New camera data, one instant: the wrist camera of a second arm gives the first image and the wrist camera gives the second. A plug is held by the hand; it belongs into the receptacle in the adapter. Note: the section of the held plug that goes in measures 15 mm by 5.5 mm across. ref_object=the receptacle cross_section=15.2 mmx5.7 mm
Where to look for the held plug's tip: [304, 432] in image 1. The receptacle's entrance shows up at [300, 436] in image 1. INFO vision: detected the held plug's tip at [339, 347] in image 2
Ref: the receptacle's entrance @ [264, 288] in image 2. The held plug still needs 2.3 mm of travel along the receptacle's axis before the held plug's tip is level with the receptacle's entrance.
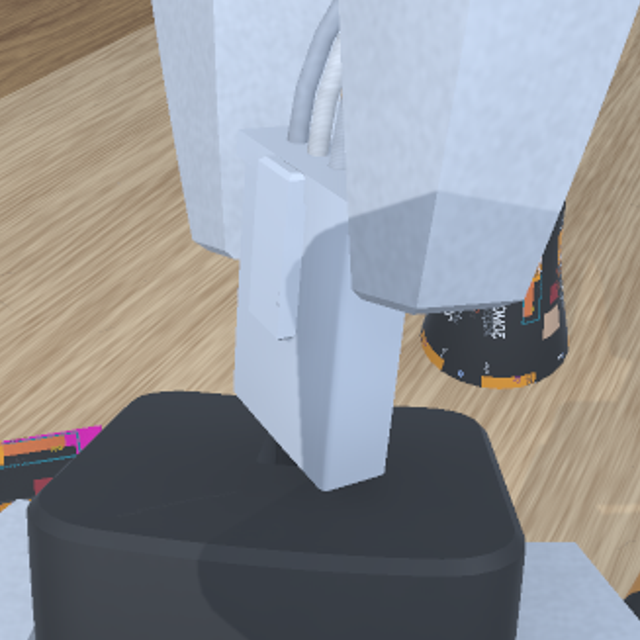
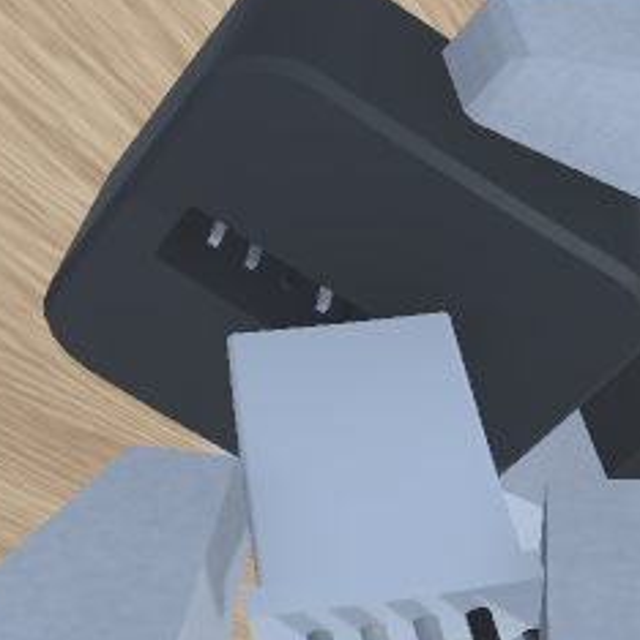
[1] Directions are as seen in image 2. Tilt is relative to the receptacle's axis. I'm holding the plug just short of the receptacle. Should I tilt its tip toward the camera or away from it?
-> Away from the camera.
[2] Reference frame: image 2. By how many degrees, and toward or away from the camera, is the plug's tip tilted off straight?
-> 3 degrees, toward the camera.
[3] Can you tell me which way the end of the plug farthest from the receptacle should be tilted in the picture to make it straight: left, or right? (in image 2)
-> Left
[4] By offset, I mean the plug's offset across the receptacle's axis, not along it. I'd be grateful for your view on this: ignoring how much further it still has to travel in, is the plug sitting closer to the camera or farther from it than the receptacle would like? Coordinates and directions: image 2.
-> farther
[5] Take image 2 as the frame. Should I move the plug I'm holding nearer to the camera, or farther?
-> I should move it nearer.
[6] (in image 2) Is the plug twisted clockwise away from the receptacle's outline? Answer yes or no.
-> No
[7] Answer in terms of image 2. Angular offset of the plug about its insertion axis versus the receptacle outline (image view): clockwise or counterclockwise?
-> counterclockwise
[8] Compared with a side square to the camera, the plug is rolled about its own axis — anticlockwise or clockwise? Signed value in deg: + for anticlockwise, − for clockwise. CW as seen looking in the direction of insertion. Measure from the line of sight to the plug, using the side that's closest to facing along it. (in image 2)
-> -5
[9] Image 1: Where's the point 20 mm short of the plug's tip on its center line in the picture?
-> [324, 194]
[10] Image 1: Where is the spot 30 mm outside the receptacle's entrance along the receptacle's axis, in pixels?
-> [318, 82]
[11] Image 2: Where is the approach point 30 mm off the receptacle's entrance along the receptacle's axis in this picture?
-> [163, 630]
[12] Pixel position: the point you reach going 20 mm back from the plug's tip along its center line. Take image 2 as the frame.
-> [391, 590]
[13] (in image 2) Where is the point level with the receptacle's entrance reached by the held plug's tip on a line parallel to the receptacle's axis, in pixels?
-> [344, 326]
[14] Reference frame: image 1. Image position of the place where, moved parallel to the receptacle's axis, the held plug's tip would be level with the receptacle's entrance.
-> [303, 460]
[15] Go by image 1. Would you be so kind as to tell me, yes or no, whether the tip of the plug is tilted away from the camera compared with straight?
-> Yes
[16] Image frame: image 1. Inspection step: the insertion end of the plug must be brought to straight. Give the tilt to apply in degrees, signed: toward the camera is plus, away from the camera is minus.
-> 17°
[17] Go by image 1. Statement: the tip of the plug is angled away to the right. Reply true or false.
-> false
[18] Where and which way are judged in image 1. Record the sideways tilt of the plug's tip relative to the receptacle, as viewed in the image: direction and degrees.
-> Left, 2°
